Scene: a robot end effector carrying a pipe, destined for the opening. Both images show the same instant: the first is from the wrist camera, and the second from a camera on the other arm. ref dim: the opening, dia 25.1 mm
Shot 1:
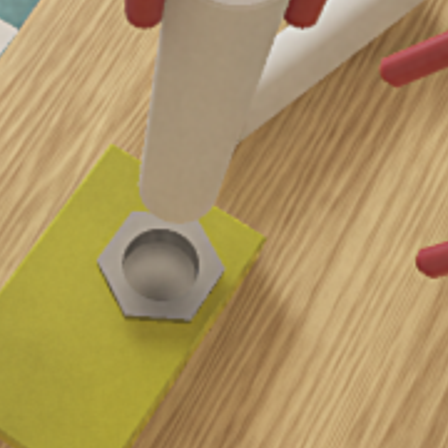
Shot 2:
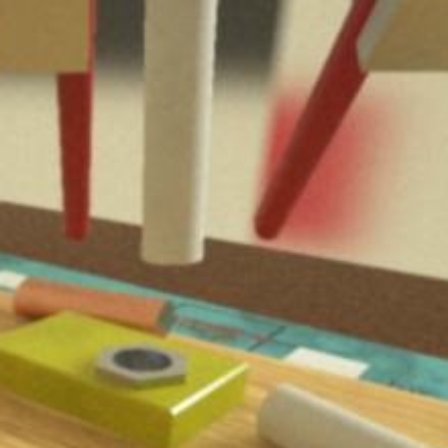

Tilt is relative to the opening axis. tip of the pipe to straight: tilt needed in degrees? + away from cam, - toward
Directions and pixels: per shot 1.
-3.4°
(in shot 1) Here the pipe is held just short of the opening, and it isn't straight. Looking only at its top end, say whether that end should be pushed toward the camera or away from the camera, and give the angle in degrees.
Away from the camera, 3.4°
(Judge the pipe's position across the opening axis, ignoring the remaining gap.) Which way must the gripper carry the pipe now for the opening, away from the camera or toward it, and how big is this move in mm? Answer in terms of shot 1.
Toward the camera, 8.2 mm.
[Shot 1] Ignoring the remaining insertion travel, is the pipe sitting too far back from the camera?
Yes.
